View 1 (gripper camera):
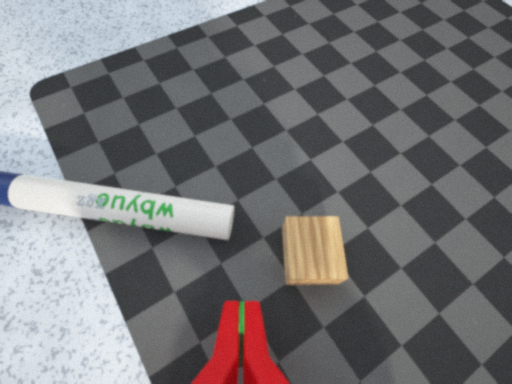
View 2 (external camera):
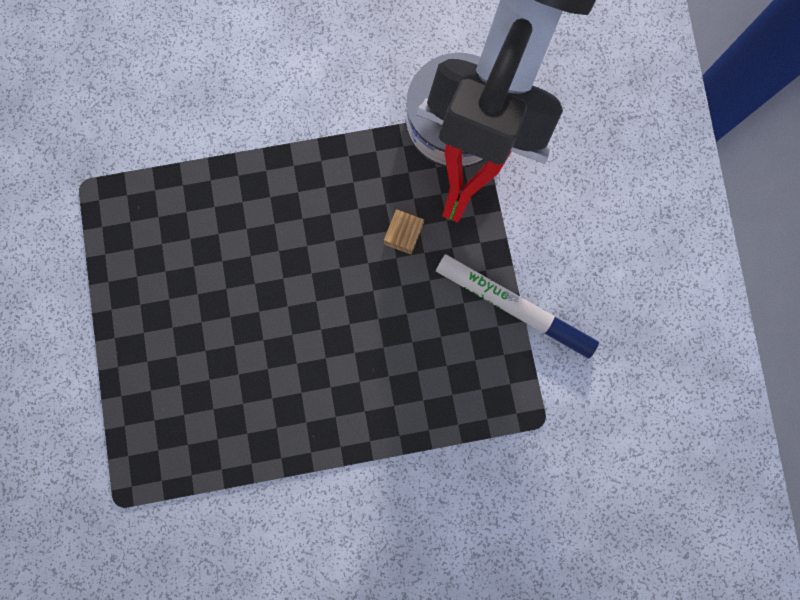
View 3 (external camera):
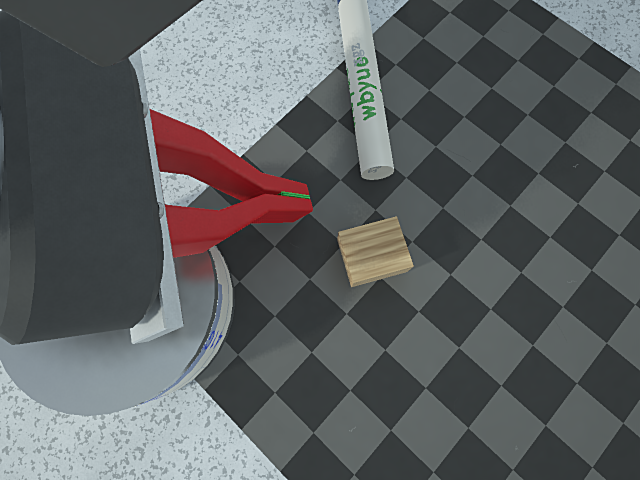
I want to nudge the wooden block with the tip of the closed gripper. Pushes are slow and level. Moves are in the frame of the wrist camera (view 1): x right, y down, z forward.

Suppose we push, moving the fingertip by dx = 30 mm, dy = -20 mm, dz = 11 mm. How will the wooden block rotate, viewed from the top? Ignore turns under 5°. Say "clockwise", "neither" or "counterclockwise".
counterclockwise
